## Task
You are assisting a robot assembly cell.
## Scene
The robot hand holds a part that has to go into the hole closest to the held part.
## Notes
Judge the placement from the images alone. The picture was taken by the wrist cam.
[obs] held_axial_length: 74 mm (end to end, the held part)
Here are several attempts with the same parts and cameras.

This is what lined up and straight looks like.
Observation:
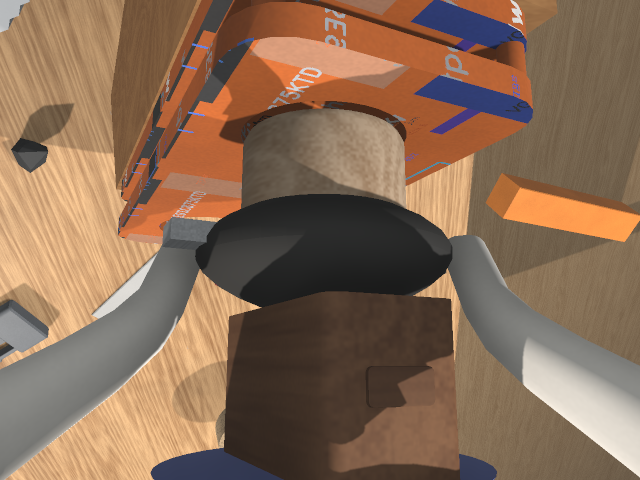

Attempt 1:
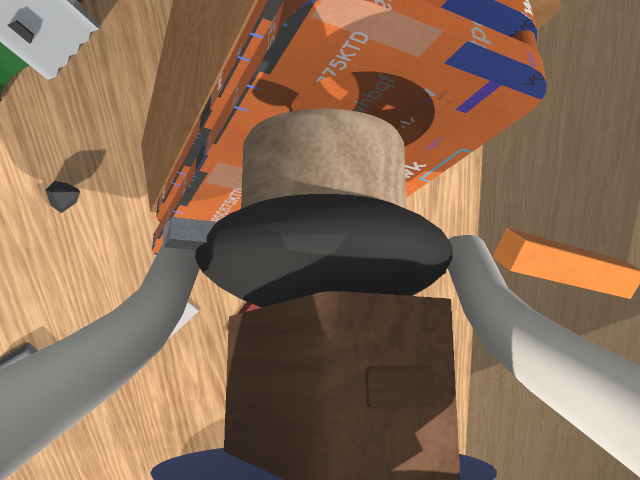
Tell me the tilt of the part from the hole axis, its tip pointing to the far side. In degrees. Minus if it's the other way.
-9.2

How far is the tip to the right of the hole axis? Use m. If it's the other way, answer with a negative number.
-0.0079

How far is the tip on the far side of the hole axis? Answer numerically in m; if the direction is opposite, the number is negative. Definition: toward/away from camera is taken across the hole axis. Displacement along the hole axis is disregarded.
-0.0109
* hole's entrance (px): (361,119)
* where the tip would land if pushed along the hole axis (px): (323,89)
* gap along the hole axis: 0.0128 m

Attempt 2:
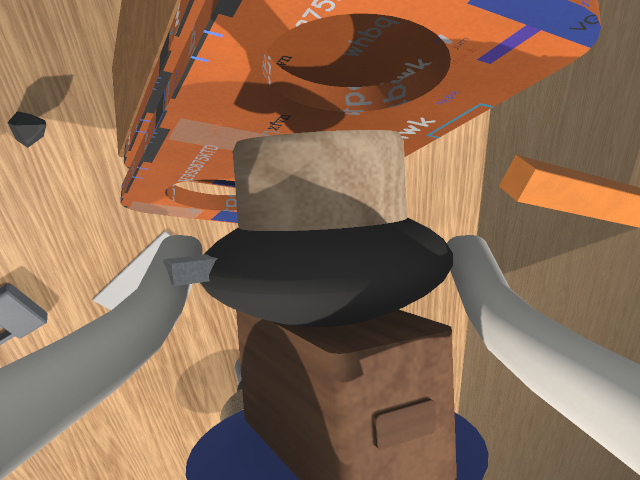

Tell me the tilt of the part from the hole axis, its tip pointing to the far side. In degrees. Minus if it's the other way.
-19.0

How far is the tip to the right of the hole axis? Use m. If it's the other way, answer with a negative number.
-0.0069

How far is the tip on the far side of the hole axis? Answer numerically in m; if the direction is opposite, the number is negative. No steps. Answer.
0.0077
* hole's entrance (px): (355,70)
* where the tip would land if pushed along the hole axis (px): (317,91)
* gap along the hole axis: 0.0094 m

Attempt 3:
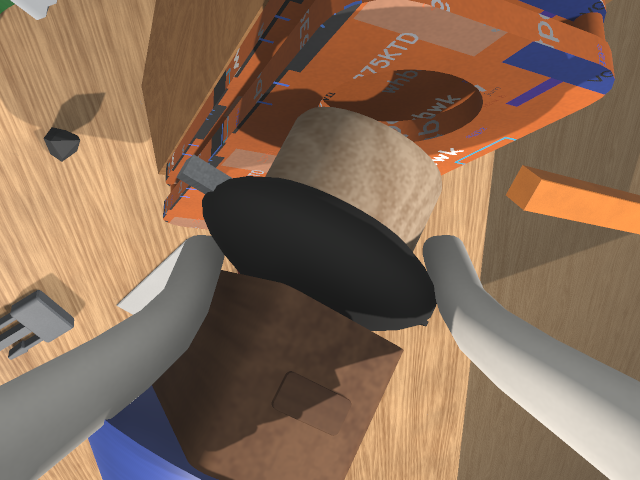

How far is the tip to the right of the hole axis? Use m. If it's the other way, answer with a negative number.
-0.0059

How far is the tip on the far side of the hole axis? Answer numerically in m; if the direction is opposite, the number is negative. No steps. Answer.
-0.0008
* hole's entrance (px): (398,111)
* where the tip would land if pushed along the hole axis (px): (369,111)
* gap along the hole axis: 0.0088 m
